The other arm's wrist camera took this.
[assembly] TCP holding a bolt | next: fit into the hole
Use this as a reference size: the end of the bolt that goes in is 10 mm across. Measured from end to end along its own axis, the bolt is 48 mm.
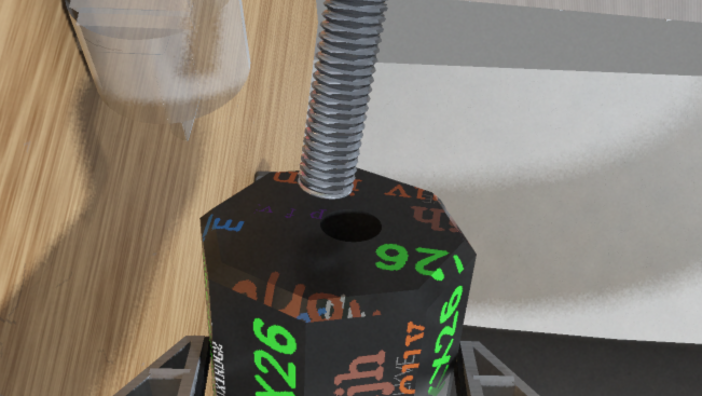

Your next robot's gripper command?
Tilt the bolt's back end 7° left and 3° to the near side, pivoting on its tip. Move the bolt 5.0 mm right and 2.2 mm to the near side. Then guide it straight in.

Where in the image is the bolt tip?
(324, 186)

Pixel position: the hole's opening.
(351, 225)

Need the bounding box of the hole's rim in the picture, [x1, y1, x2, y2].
[320, 209, 381, 241]

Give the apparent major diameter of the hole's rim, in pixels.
62

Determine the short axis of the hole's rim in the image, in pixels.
32

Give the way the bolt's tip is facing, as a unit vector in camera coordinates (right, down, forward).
[-0.15, 0.82, 0.55]

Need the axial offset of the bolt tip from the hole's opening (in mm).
6.3

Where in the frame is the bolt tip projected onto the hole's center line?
(353, 194)

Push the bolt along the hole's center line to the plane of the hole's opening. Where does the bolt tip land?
(323, 217)
